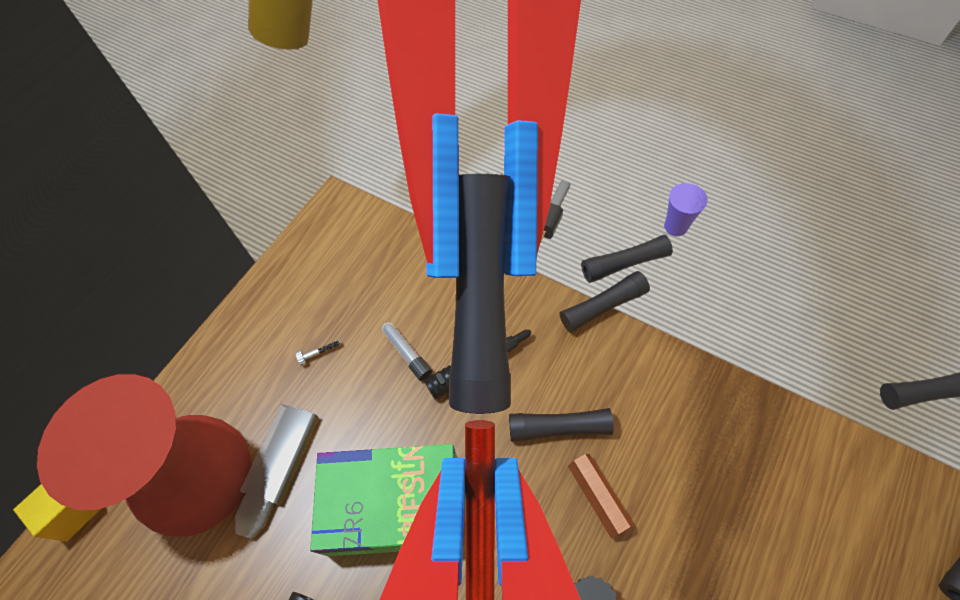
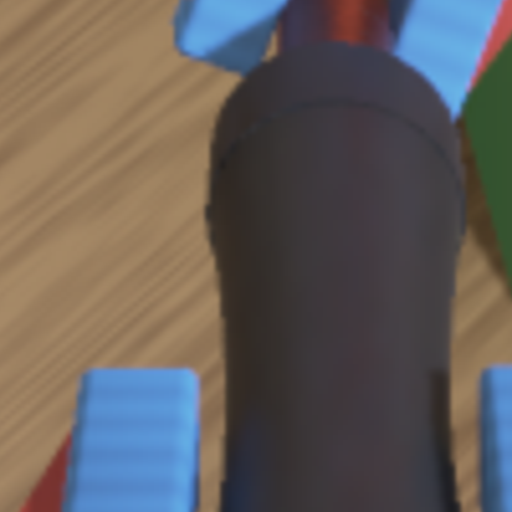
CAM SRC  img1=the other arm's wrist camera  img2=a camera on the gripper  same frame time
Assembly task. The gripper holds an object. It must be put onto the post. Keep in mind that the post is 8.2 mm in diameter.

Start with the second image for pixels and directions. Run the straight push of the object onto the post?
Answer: Yes. It's lined up and straight, so slide it straight on.
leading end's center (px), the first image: (479, 405)
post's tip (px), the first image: (480, 424)
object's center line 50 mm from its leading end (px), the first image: (479, 219)
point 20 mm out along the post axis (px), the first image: (480, 352)
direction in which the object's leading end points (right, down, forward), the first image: [0.00, 1.00, 0.10]
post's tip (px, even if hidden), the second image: (334, 116)
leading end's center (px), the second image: (335, 153)
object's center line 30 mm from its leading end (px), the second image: (337, 403)
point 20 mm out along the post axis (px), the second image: (336, 266)
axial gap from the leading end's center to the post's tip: 5 mm
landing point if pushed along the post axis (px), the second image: (334, 116)
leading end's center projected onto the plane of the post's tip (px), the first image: (479, 424)
